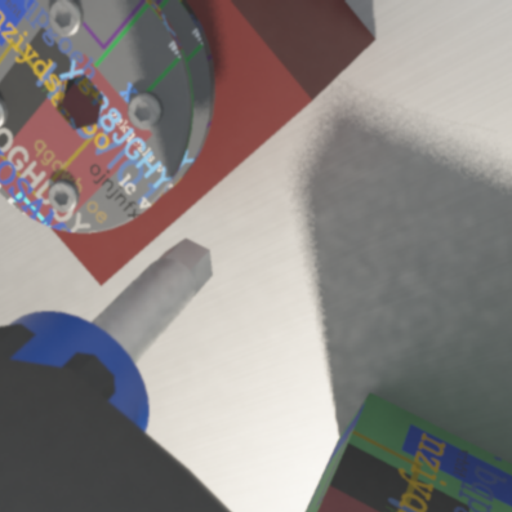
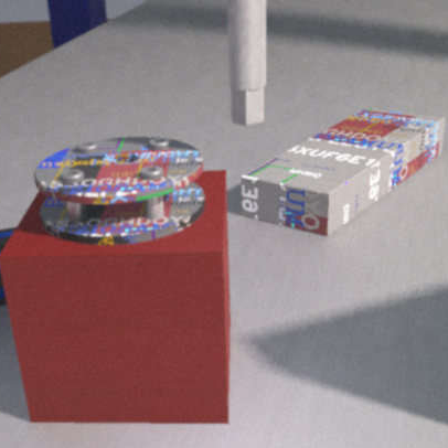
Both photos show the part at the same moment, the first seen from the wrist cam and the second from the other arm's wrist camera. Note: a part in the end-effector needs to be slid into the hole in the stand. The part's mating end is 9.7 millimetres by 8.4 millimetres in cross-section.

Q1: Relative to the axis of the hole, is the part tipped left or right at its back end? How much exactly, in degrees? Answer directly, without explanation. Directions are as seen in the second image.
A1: Left, 0.1 deg

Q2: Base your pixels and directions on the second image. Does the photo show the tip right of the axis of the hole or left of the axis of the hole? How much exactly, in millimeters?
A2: Right, 35.5 mm

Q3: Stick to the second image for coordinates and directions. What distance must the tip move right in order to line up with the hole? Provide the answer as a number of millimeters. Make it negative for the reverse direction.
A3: -35.5

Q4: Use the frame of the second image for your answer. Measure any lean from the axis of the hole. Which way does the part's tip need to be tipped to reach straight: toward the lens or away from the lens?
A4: Toward the lens, by 2.0°.

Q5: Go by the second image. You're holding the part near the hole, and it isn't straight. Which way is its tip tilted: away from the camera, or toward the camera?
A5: away

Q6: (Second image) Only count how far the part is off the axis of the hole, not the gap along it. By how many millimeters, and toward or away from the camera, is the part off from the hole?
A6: 1.8 mm toward the camera.
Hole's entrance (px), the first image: (79, 102)
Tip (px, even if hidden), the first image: (190, 262)
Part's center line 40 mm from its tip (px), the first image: (92, 365)
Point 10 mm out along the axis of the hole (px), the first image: (54, 116)
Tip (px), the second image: (247, 121)
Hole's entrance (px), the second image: (122, 159)
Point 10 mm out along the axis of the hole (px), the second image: (118, 124)
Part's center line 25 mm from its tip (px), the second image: (246, 26)
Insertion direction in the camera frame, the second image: [0.09, 0.87, 0.49]
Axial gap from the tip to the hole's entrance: 8.8 mm
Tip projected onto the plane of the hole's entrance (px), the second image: (248, 152)
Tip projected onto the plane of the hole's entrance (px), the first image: (206, 244)

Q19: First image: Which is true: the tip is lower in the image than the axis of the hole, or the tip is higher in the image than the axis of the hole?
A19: Lower

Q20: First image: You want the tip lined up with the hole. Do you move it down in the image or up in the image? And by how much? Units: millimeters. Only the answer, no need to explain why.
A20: Up, 21.7 mm
